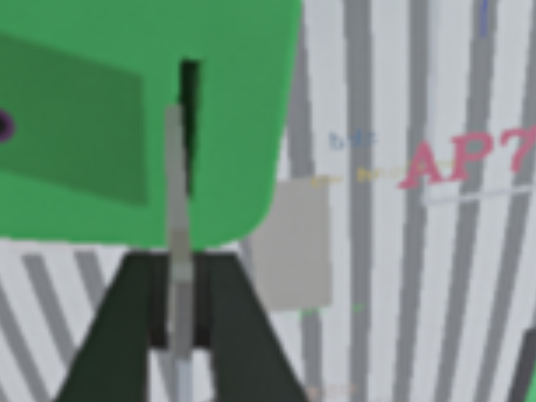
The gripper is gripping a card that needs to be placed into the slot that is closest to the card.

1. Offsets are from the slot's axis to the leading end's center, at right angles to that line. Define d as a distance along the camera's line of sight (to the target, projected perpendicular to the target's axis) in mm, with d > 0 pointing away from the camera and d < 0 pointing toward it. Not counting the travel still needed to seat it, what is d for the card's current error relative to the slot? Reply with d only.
3.6
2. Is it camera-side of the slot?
No.
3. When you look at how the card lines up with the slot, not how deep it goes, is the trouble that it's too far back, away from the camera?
Yes
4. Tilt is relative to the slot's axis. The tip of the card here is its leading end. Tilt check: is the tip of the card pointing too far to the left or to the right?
left
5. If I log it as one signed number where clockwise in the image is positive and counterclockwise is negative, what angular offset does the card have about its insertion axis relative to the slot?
-3°
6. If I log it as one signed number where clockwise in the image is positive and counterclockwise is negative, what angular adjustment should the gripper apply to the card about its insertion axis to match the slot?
3°
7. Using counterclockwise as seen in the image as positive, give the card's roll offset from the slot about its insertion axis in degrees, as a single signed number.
3
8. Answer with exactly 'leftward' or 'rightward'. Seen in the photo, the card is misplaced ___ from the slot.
leftward
